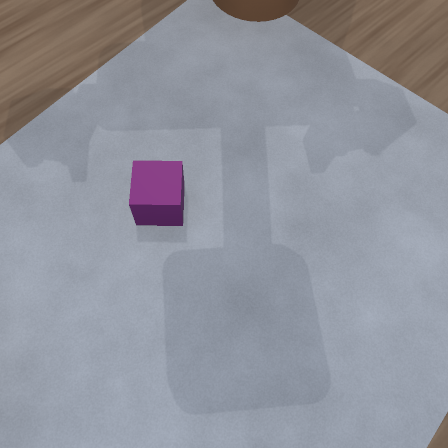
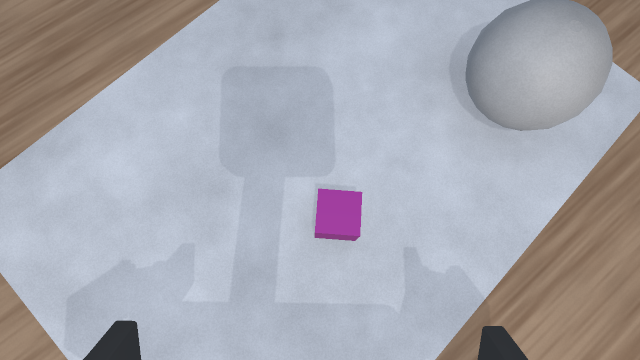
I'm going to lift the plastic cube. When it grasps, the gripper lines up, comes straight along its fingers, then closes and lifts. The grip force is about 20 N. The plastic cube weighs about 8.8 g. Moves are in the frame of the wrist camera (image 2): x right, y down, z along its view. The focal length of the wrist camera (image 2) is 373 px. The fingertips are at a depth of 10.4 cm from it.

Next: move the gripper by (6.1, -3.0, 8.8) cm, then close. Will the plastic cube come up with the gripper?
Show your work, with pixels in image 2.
Open fingertips: (342, 212) and (524, 216)
Their height above the table: 0.8 cm
Way in: a finger hits the plastic cube at (344, 234).
Answer: No
